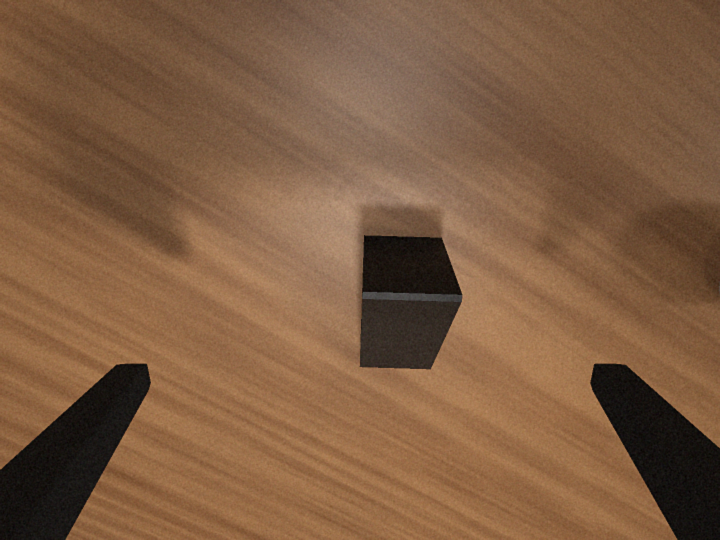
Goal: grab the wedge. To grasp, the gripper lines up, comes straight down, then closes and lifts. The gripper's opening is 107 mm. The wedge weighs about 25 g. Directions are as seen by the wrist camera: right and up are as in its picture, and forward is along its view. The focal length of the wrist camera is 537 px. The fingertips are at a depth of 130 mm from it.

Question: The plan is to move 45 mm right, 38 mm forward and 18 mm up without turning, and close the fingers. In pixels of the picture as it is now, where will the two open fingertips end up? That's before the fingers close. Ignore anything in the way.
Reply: [339, 293] and [683, 292]

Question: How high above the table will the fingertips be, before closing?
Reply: 11 mm

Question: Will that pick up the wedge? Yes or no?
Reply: Yes
